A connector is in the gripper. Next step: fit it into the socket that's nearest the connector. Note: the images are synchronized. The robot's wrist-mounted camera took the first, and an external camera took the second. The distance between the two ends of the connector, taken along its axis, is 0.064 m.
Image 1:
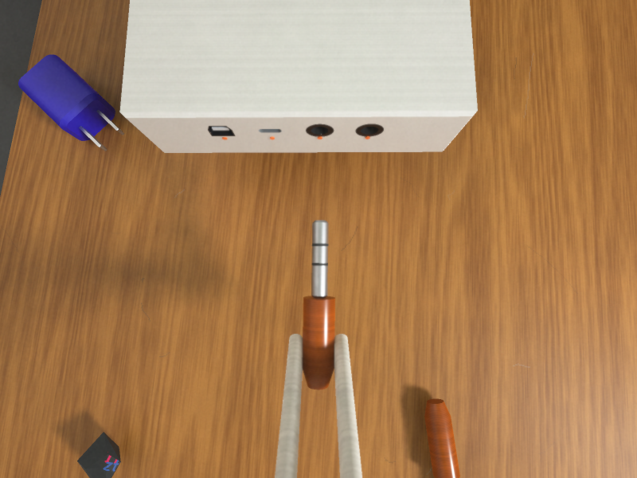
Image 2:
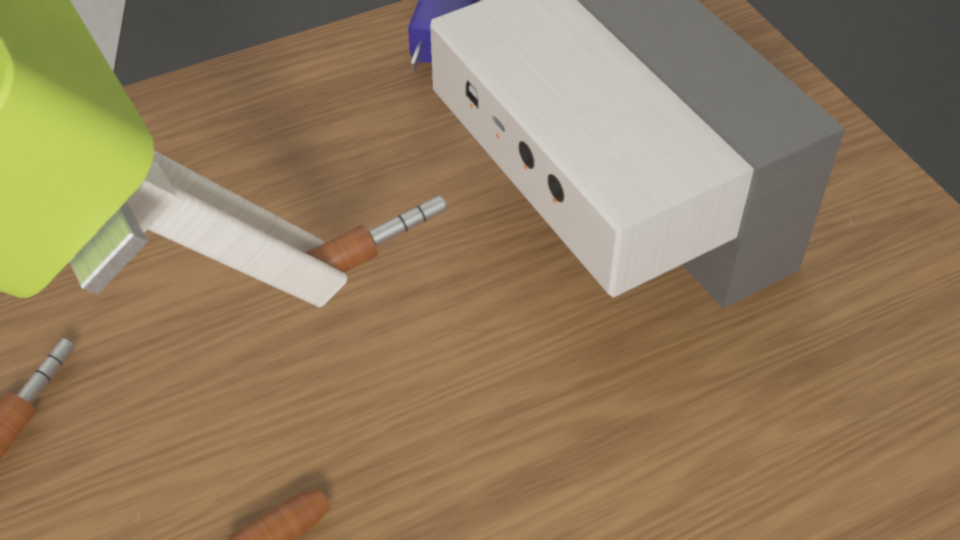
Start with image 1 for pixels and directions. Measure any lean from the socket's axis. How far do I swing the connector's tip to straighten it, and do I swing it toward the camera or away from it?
7°, away from the camera
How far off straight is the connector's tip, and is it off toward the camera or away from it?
7°, toward the camera
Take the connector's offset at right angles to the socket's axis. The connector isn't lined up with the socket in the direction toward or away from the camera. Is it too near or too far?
Too far
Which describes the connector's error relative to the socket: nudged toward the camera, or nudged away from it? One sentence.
It's nudged away from the camera.
